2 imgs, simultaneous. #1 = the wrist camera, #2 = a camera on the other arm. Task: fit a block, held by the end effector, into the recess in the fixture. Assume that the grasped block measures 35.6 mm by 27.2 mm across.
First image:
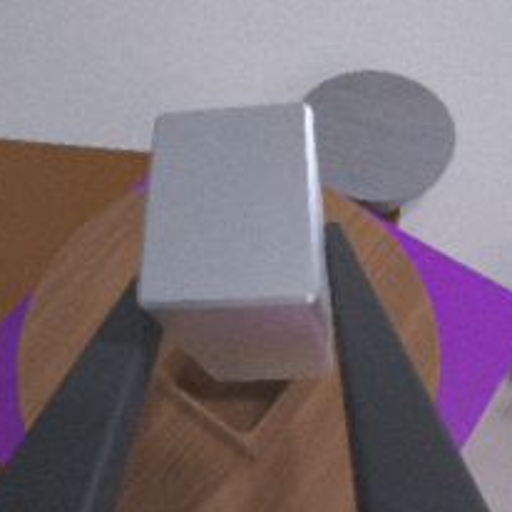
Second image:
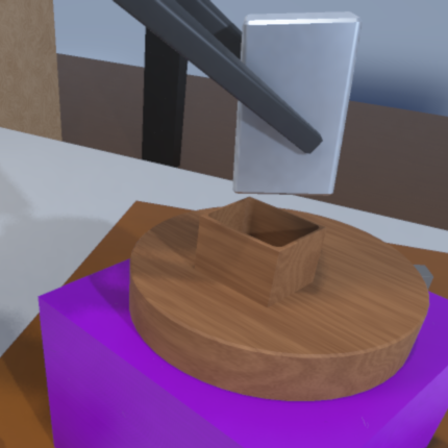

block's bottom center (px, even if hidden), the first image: [270, 305]
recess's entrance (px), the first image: [245, 347]
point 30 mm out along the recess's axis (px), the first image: [229, 301]
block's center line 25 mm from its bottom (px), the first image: [254, 264]
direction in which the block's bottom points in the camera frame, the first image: [0.08, 0.58, 0.81]
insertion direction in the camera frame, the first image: [0.04, 0.64, 0.77]
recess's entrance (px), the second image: [263, 220]
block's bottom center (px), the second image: [281, 183]
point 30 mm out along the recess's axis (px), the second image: [276, 146]
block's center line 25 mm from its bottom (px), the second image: [289, 111]
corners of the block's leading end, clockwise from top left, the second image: [237, 172], [324, 173], [330, 195], [234, 193]
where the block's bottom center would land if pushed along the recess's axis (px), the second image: [271, 230]
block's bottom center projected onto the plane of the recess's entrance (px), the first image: [276, 334]

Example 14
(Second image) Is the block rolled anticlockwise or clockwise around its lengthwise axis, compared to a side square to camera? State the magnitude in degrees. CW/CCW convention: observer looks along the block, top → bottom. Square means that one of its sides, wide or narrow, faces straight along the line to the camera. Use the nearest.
anticlockwise, 3.4°

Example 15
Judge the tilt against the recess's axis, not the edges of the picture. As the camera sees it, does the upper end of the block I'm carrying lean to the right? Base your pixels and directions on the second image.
No

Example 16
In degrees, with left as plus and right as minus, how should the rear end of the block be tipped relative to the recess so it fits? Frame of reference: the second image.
-4.7°

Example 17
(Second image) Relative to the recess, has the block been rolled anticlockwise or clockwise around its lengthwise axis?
anticlockwise

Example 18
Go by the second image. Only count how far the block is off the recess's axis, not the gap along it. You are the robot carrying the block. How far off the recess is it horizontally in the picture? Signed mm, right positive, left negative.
+4.1 mm

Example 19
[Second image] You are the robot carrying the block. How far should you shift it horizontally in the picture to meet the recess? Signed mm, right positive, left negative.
-4.1 mm

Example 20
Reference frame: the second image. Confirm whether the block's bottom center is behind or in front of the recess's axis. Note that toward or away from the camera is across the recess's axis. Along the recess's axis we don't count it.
in front

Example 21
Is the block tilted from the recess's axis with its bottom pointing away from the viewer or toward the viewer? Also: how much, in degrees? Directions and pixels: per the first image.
away, 3.7°

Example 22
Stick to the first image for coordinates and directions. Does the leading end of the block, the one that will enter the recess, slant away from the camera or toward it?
away

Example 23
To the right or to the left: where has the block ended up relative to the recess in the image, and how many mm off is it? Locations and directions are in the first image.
To the right, 8.7 mm
